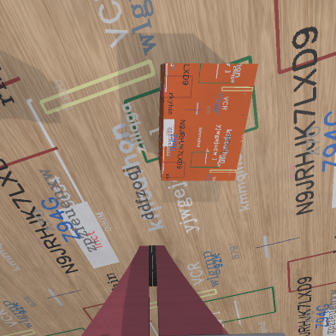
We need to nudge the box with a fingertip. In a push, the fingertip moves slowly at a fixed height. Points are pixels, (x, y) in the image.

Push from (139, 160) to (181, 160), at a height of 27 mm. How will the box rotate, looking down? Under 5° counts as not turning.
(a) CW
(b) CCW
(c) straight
b
